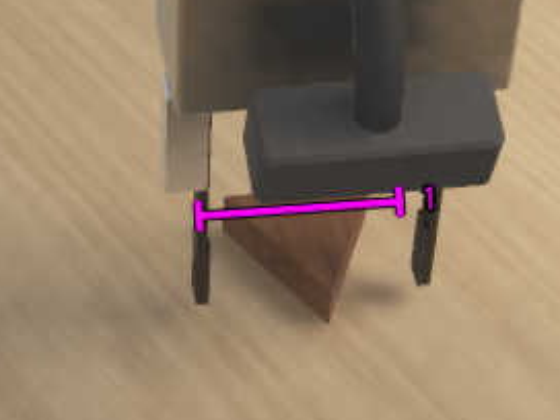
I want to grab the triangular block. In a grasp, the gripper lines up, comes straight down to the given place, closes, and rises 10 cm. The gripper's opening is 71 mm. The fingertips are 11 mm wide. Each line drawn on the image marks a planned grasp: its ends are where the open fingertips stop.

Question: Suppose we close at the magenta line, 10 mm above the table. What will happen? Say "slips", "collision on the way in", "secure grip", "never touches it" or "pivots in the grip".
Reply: secure grip
